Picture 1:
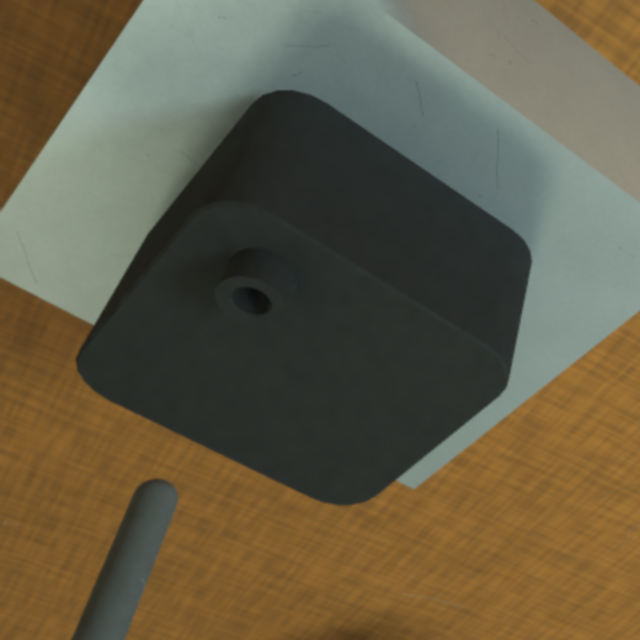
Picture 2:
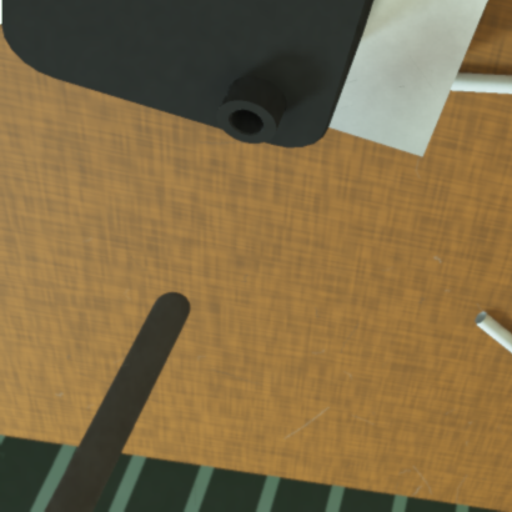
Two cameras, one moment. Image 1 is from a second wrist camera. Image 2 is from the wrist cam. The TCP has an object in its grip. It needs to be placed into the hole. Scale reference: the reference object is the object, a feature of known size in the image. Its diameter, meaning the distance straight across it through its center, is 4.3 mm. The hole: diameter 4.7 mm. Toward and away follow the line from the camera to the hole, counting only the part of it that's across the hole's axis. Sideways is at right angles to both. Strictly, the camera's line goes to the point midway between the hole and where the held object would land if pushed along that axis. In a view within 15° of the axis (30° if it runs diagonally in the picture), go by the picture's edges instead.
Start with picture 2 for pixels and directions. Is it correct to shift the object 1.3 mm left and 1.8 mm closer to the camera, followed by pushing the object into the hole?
Not yet. Tilt the object's back end 2° right, pivoting on its leading end. Then make that move, and slide it straight in.
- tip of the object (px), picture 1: (162, 483)
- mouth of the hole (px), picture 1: (250, 302)
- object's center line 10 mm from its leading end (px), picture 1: (129, 564)
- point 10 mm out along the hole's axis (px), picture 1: (225, 357)
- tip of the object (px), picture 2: (178, 296)
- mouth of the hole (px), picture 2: (246, 122)
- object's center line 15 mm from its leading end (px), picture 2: (127, 396)
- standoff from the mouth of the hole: 30.8 mm
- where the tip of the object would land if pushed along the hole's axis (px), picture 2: (251, 133)
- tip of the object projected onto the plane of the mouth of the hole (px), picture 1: (250, 289)
